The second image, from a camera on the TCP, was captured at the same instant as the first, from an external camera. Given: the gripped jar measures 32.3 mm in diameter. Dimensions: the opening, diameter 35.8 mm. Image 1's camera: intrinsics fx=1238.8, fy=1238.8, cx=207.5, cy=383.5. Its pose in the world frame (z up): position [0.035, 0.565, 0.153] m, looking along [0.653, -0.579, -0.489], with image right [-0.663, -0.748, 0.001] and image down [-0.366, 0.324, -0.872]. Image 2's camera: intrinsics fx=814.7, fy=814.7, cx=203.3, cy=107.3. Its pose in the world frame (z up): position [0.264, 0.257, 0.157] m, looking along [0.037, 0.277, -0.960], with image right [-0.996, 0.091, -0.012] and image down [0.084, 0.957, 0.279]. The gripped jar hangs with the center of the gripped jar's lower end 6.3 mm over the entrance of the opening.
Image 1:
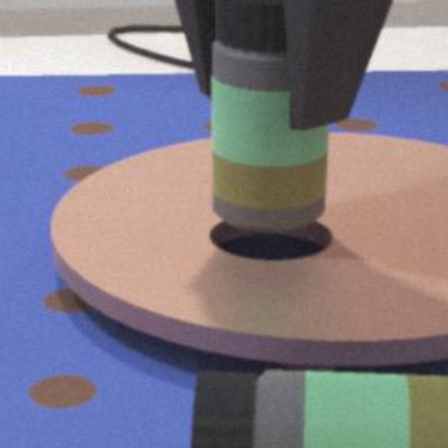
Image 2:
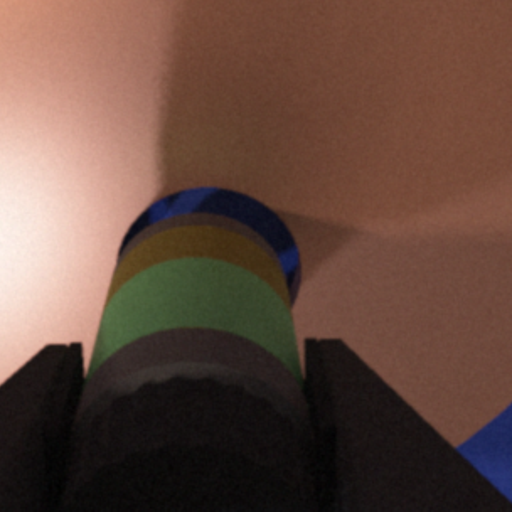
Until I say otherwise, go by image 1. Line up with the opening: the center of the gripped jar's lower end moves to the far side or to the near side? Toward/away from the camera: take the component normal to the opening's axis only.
near side
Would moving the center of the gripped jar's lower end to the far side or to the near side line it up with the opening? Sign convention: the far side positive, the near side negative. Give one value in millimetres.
-1.4
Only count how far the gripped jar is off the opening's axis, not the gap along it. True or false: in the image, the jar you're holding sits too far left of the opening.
True
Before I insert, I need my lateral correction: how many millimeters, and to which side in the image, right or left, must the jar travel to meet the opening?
1.0 mm, right
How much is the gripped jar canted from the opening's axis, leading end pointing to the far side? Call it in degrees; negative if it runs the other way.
0
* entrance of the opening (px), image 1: [271, 235]
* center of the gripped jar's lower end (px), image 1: [268, 213]
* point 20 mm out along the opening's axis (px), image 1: [273, 169]
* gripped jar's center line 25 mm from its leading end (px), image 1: [270, 128]
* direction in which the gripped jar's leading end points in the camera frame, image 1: [0.00, 0.87, 0.49]
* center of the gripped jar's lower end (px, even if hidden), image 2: [198, 289]
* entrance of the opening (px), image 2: [208, 273]
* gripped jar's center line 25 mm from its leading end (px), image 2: [195, 368]
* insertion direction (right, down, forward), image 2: [0.01, -0.28, 0.96]
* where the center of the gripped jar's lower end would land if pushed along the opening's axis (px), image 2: [199, 273]
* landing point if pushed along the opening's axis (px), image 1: [267, 233]
